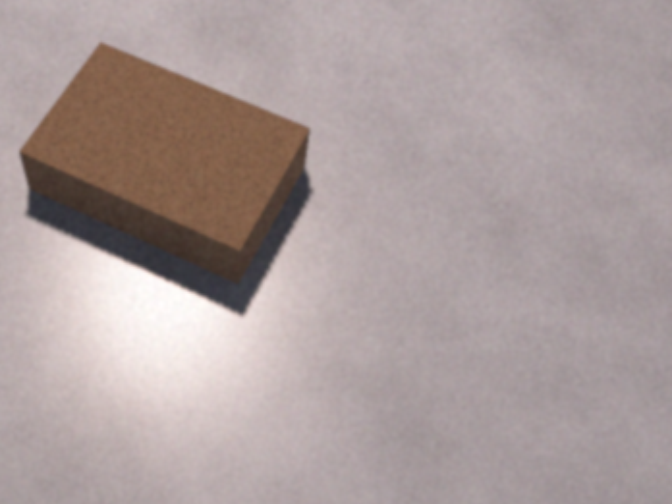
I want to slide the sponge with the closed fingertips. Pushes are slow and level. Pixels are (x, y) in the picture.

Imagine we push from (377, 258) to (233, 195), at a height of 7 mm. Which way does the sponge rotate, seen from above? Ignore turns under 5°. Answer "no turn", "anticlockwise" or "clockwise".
no turn
